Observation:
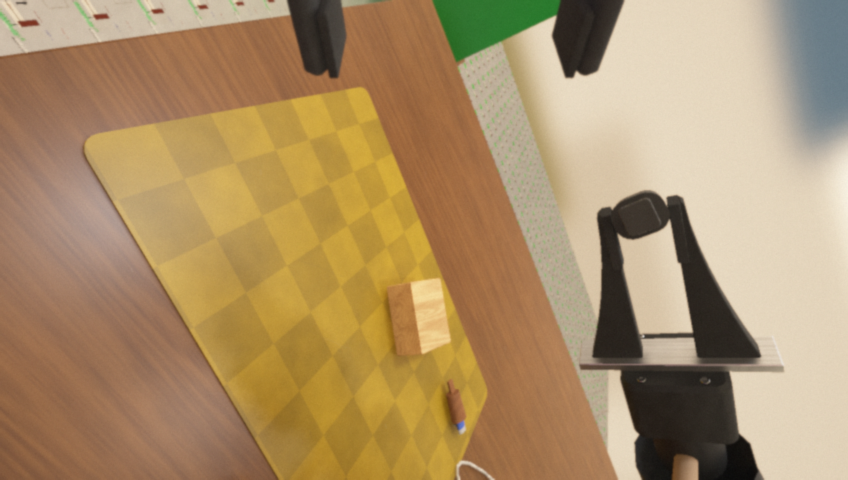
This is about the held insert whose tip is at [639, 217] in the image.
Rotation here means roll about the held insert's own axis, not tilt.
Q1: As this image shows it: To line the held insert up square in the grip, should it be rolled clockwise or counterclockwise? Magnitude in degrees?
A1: clockwise, 14°
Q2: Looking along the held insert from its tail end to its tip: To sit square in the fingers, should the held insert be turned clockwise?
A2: no
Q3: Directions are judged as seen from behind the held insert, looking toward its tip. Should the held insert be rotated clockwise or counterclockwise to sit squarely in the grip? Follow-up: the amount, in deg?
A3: counterclockwise, 14°
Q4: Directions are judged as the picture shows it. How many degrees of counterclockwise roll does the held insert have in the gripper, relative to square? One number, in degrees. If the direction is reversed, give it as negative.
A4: 14
